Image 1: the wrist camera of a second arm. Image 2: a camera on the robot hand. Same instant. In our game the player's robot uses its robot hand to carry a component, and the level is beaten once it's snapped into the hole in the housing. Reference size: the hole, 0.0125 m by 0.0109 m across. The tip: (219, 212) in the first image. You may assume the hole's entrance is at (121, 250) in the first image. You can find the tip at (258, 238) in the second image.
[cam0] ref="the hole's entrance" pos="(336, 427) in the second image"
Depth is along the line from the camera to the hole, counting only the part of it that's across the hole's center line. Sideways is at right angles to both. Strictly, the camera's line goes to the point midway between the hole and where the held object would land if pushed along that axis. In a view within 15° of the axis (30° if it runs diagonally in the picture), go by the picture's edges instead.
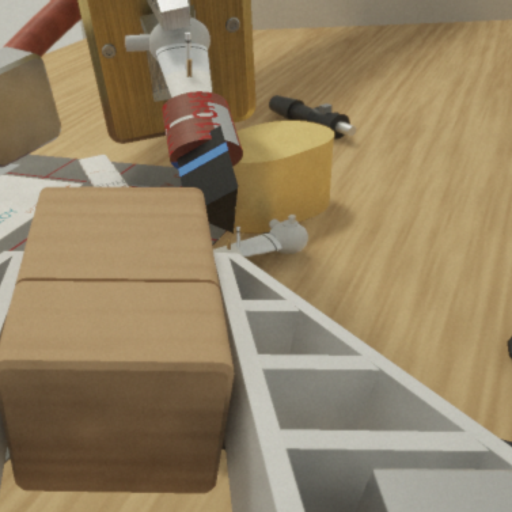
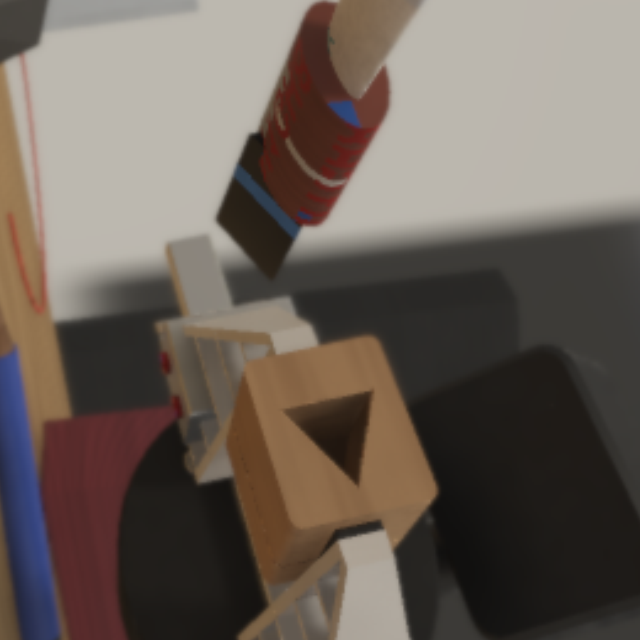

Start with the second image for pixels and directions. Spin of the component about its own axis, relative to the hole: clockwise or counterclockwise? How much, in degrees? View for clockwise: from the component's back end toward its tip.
2.9° clockwise
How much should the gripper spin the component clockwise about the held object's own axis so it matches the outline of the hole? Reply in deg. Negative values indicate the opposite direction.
-2.9
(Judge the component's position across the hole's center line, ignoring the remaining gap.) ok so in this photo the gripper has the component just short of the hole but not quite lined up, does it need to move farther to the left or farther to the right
farther to the right
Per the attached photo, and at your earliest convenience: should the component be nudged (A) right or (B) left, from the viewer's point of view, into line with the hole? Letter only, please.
A
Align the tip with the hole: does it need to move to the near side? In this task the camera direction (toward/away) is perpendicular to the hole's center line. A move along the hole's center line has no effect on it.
Yes
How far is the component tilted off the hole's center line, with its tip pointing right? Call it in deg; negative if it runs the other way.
-6.1
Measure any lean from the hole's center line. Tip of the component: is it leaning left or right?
Left.
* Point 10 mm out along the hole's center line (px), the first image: (123, 214)
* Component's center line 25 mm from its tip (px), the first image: (202, 141)
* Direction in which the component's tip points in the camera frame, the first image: [0.03, 0.71, -0.70]
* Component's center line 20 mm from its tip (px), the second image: (296, 161)
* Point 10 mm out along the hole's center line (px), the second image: (349, 400)
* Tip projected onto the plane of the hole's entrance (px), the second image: (241, 316)
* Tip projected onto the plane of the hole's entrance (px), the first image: (236, 295)
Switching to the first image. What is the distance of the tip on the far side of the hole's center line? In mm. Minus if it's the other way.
+9.8
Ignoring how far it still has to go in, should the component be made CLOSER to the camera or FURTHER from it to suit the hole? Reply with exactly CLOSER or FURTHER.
CLOSER
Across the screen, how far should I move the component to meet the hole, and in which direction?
15.7 mm to the left
